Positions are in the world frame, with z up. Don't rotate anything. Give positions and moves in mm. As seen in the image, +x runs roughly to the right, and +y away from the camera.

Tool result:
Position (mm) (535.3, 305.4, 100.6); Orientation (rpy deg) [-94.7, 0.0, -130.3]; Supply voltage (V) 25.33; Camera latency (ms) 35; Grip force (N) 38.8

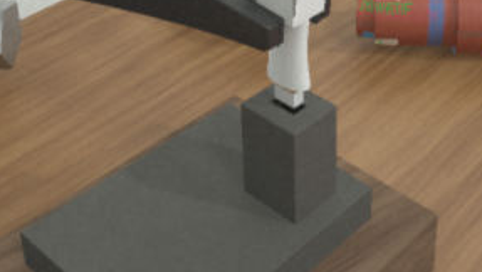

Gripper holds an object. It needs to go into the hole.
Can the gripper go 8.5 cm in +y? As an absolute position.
(535.3, 390.4, 100.6)
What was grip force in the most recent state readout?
38.8 N
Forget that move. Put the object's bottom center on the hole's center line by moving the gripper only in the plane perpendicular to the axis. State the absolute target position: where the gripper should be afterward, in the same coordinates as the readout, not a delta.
(535.2, 305.1, 100.6)
